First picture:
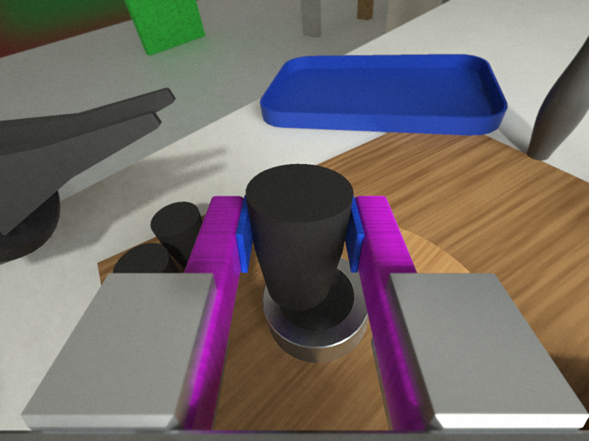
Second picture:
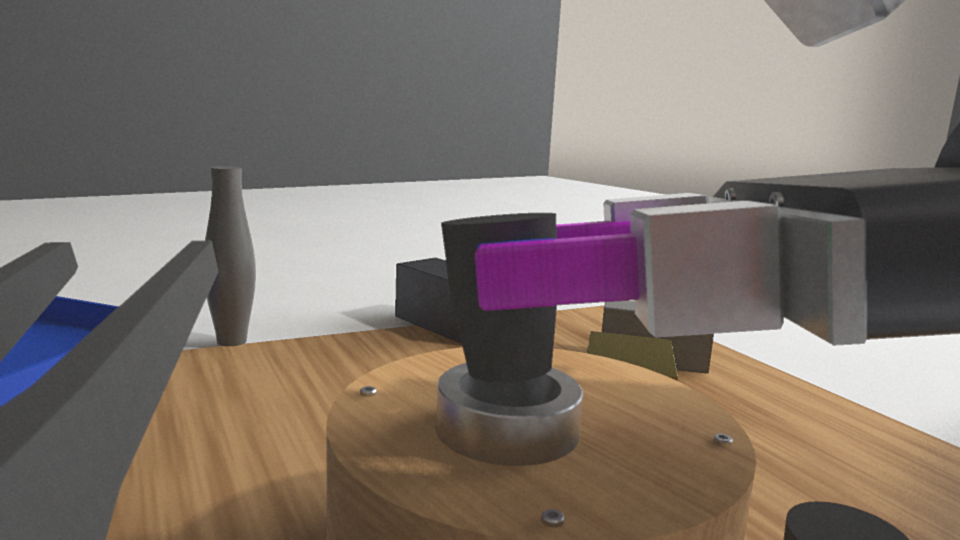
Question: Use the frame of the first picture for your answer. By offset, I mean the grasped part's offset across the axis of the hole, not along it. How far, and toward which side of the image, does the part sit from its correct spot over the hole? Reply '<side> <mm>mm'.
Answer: left 6mm

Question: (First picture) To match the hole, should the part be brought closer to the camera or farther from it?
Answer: Closer

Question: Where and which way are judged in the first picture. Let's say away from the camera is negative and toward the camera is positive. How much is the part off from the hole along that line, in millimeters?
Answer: -1 mm

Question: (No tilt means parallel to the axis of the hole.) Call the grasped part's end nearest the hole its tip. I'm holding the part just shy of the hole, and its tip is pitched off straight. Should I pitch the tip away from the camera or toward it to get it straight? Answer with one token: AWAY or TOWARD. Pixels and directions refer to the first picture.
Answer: AWAY

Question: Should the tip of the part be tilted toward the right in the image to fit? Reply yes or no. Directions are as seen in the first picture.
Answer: yes

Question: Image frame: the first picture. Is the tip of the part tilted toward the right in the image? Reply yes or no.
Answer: no

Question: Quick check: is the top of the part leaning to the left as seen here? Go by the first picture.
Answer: No.
